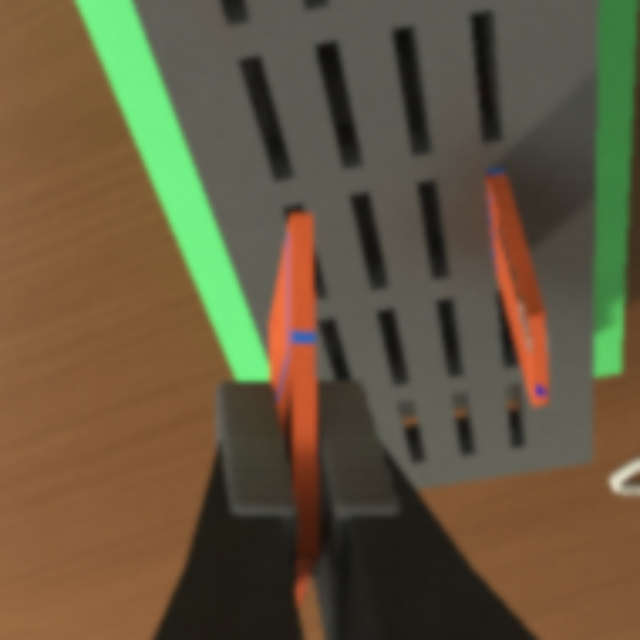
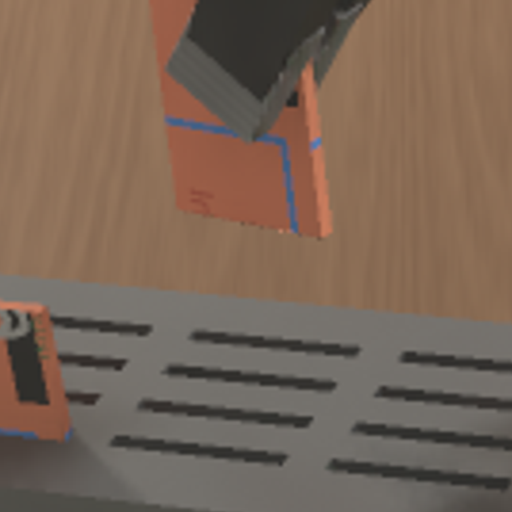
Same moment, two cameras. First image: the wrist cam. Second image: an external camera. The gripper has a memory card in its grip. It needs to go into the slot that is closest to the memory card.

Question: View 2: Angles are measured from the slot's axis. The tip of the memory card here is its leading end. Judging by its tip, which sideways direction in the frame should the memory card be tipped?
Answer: Right

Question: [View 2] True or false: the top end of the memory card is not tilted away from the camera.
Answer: False

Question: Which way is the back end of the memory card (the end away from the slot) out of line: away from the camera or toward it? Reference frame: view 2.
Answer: Away from the camera

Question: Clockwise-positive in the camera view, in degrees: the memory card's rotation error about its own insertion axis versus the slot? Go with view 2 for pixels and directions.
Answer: 14°

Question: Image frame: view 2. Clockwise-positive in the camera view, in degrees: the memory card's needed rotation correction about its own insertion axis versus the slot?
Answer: -14°
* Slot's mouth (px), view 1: [268, 122]
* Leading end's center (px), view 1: [290, 269]
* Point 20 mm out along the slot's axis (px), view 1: [292, 279]
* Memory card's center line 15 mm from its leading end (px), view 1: [291, 411]
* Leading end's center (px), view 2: [253, 221]
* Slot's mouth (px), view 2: [274, 343]
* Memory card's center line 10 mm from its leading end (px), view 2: [244, 150]
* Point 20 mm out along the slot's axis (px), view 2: [252, 214]
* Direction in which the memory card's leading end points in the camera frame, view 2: [0.08, 0.94, 0.34]
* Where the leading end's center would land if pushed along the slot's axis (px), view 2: [274, 343]
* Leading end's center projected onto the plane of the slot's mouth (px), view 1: [267, 122]

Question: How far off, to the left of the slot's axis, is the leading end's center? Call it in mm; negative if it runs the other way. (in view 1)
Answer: 0.1

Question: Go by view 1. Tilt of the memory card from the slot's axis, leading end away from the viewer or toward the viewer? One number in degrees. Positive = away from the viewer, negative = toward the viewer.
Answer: -2

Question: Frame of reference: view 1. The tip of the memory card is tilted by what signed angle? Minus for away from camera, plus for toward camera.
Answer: +2°
